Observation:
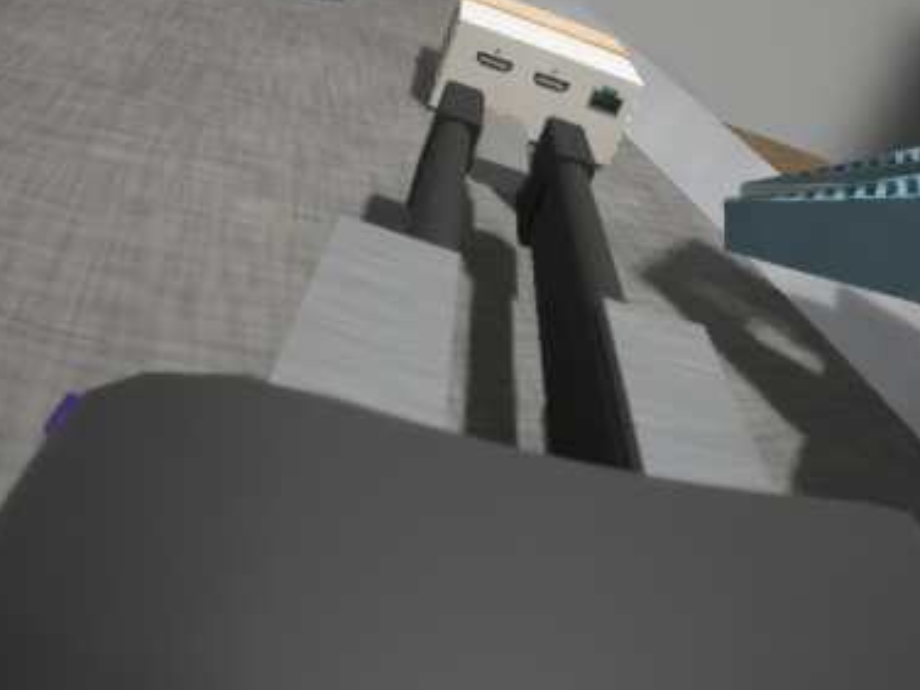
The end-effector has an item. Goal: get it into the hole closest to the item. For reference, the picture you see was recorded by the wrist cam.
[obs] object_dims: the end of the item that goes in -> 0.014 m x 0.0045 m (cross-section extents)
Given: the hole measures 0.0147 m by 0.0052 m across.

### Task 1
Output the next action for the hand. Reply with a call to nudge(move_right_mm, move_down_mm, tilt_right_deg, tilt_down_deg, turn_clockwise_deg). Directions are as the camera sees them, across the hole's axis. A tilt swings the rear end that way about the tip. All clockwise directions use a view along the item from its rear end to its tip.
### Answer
nudge(-0.1, -0.2, -1, 0, 0)
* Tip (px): (495, 115)
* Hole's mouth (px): (493, 63)
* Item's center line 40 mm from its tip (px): (498, 167)

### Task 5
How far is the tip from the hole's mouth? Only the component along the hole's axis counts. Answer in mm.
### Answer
Can't tell exactly from nearly end-on: about 46 to 74 mm. A side view would help.
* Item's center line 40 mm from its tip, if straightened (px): (497, 167)
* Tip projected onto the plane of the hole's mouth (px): (494, 63)
